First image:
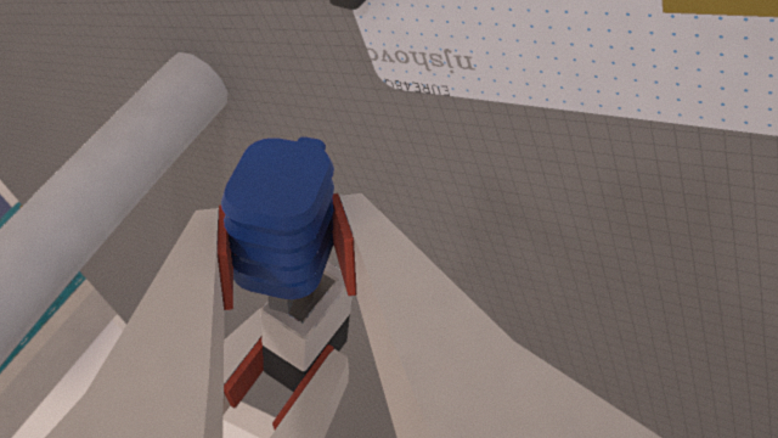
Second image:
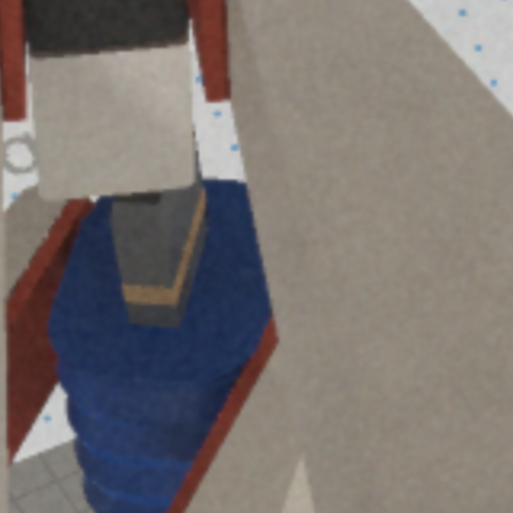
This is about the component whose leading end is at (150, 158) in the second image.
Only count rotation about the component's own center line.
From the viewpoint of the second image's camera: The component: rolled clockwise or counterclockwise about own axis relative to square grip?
counterclockwise

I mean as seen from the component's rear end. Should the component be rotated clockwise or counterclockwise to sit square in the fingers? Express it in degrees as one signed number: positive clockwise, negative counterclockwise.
-23
